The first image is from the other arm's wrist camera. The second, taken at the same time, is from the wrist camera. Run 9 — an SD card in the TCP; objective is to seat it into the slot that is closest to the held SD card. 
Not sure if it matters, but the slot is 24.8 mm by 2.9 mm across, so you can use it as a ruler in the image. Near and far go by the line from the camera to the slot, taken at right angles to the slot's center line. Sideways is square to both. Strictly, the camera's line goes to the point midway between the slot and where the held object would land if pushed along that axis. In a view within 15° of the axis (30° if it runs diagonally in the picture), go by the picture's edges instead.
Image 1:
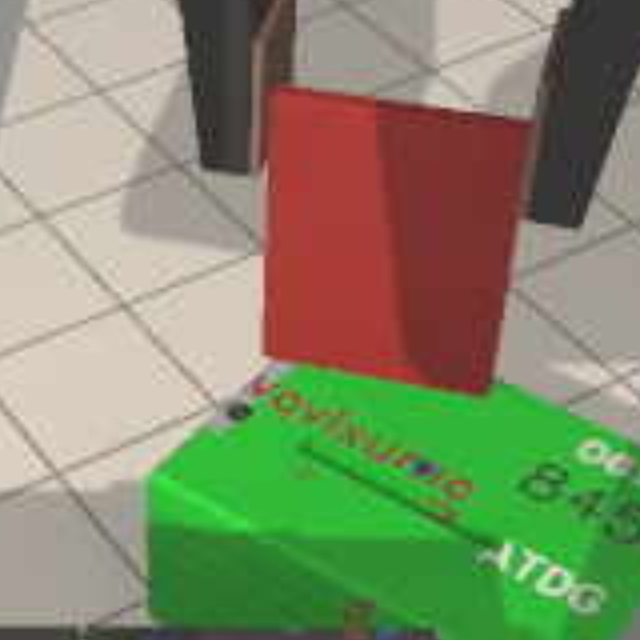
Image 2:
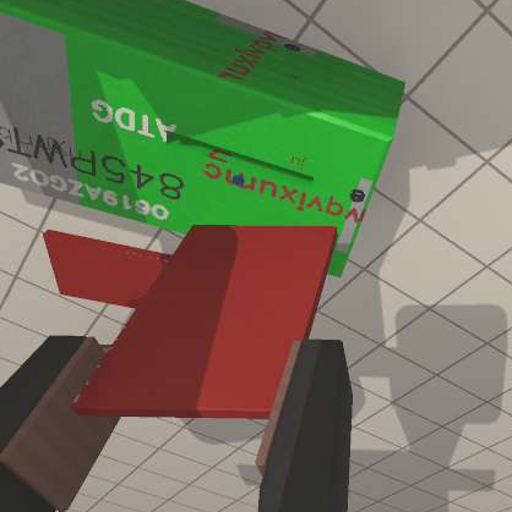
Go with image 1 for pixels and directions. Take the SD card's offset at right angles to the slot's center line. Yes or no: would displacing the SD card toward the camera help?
Yes
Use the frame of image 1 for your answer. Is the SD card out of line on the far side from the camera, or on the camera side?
On the far side from the camera, 8.8 mm.
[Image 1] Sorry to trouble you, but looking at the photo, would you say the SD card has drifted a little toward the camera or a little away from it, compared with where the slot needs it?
away
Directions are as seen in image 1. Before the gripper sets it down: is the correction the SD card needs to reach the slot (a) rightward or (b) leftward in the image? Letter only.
a
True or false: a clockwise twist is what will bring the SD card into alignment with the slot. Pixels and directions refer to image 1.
True
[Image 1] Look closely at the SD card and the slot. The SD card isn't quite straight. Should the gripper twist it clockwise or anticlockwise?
clockwise
